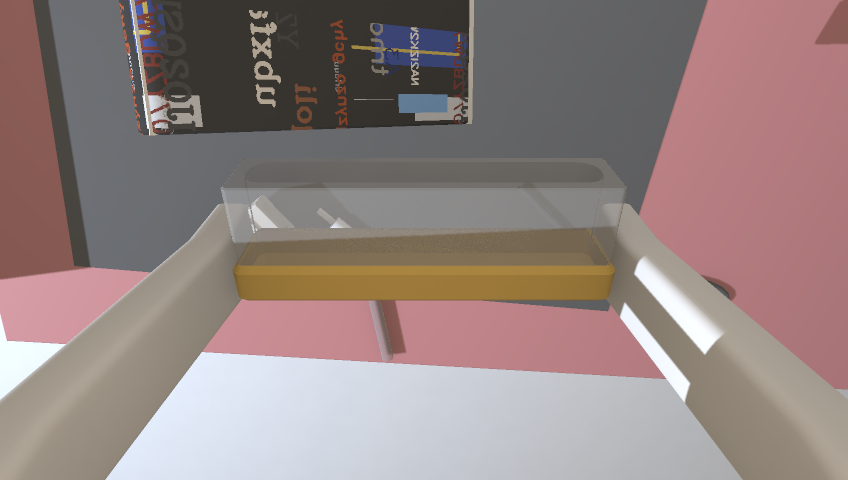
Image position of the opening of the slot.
[423, 171]
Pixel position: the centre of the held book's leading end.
[333, 127]
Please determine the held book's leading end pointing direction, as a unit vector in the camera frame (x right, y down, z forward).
[0.01, 0.97, 0.26]
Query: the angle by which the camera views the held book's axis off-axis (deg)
88
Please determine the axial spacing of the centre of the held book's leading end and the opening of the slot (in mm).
7.9
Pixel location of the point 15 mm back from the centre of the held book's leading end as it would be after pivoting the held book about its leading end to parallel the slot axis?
[326, 62]
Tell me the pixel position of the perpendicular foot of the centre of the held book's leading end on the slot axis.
[423, 139]
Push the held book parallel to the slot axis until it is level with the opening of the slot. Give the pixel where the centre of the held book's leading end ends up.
[336, 159]
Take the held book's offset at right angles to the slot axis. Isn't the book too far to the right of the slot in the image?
No
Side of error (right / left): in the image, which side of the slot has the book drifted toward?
Left
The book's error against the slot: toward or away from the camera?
Away
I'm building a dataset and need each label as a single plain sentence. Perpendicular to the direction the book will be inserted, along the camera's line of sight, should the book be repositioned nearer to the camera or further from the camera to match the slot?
It should be repositioned nearer to the camera.
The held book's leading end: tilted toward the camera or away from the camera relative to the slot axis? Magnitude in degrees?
16° toward
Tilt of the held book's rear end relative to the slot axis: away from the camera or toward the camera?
away
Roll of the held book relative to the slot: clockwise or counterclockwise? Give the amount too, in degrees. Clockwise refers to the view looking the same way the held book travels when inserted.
38° counterclockwise
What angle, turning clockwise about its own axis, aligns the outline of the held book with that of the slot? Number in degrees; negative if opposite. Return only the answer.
38
